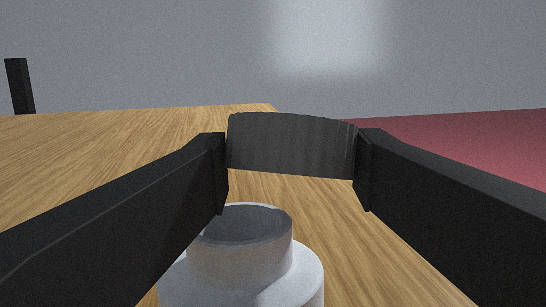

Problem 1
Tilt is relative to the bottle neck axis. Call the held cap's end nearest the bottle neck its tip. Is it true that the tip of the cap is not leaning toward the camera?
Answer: No

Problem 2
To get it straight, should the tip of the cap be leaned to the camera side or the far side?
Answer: Lean it 17° to the far side.

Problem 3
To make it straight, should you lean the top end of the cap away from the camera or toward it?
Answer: toward

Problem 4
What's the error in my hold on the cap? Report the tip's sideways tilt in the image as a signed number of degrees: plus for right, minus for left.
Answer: -8°

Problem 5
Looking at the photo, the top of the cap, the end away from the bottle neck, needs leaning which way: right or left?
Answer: left

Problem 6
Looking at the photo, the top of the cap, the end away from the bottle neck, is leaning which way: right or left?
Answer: right

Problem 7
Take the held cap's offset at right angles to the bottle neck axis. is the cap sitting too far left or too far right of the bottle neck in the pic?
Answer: too far right

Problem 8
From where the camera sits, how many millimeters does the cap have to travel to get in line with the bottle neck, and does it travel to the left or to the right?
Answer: 17 mm, to the left
